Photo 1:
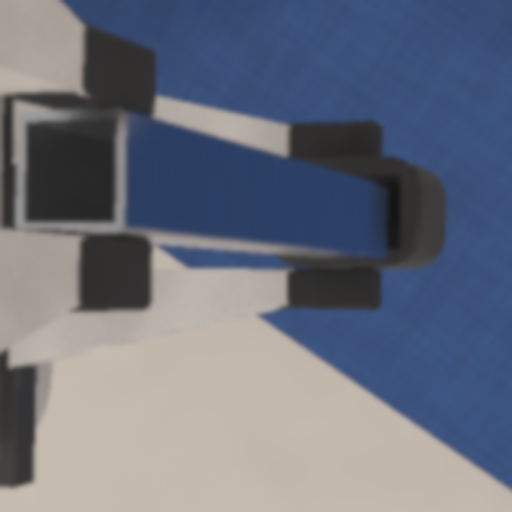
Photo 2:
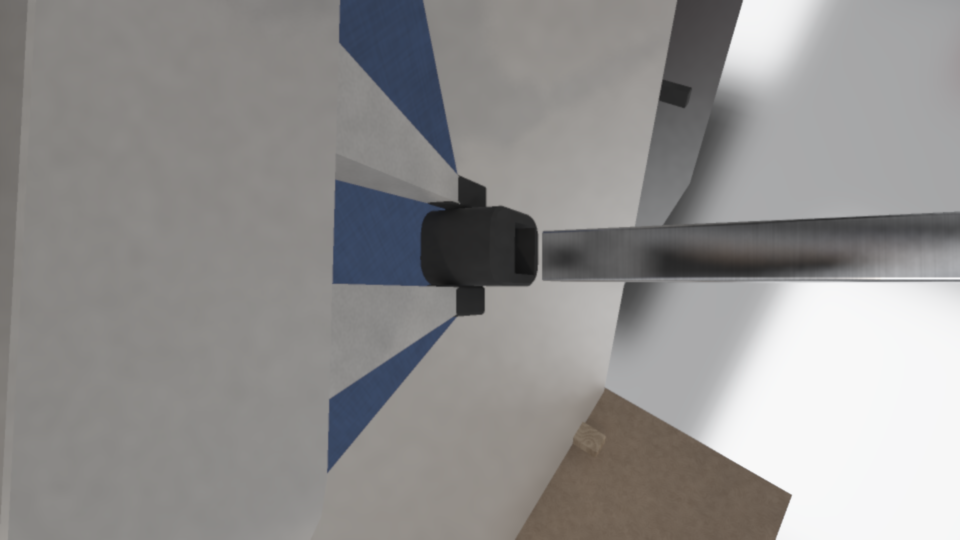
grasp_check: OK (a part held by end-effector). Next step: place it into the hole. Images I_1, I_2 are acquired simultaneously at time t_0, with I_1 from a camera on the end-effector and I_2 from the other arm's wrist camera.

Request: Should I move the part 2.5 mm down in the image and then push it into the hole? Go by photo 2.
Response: No. That move goes the wrong way. Shift the part 2.5 mm up in the image. Then guide it straight in.

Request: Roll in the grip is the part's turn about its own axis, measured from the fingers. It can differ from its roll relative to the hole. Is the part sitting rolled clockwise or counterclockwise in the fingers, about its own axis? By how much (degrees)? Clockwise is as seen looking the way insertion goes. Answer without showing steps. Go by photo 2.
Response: 0°
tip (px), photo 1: (351, 221)
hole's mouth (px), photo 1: (363, 211)
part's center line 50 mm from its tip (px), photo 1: (269, 206)
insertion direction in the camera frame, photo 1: [0.41, 0.05, 0.91]
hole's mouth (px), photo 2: (525, 249)
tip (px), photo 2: (551, 257)
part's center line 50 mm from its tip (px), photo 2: (729, 253)
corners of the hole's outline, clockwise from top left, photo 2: (514, 221), (535, 227), (534, 275), (514, 273)
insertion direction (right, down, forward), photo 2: [-0.88, 0.01, 0.48]
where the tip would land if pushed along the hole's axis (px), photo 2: (524, 257)
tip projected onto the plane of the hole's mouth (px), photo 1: (363, 223)

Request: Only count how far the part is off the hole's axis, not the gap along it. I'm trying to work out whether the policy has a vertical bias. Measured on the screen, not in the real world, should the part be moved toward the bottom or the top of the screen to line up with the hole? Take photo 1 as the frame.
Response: Top
